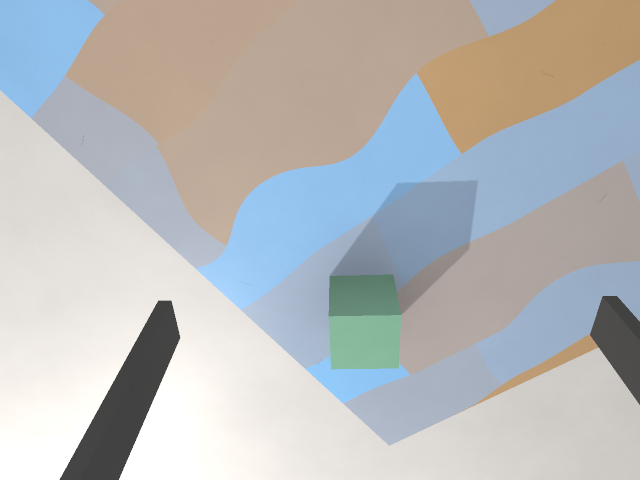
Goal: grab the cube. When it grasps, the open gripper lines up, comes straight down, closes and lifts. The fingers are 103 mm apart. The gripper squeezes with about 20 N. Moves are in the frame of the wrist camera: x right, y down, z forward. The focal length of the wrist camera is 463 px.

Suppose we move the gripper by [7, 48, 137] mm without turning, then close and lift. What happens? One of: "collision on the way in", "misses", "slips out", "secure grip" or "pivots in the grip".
misses

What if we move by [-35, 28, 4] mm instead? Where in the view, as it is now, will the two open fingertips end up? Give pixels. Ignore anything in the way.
[49, 422] and [447, 422]

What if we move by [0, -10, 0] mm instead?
[176, 277] and [595, 272]

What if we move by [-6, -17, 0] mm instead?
[151, 251] and [569, 245]

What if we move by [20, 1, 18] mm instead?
[266, 310] and [630, 306]

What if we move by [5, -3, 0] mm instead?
[198, 308] and [617, 304]

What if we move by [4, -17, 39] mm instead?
[223, 249] and [535, 244]

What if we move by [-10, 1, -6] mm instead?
[125, 327] and [565, 324]
